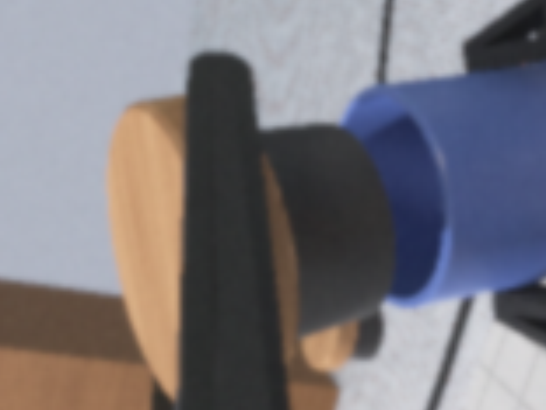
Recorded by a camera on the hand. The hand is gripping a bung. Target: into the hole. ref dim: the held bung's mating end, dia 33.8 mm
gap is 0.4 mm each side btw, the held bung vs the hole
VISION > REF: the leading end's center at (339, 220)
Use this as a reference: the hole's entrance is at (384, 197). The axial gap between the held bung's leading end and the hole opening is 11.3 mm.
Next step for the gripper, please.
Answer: Tilt the bung's tail end 2 degrees up in the image and 2 degrees away from the camera, pivoting on its leading end. Shift the bung 2.4 mm up in the image and 4.4 mm away from the camera. Then push it straight in.
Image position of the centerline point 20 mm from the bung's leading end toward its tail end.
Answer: (225, 245)
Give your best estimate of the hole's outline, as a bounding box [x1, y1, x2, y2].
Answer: [336, 94, 443, 299]
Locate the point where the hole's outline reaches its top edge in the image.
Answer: (367, 96)
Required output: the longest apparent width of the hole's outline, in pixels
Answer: 206
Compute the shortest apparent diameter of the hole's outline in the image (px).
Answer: 103
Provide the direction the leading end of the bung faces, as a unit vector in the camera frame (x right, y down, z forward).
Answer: [0.92, -0.19, 0.34]
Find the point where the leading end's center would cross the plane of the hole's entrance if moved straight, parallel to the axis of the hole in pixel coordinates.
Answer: (400, 209)
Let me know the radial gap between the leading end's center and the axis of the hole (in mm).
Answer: 5.0
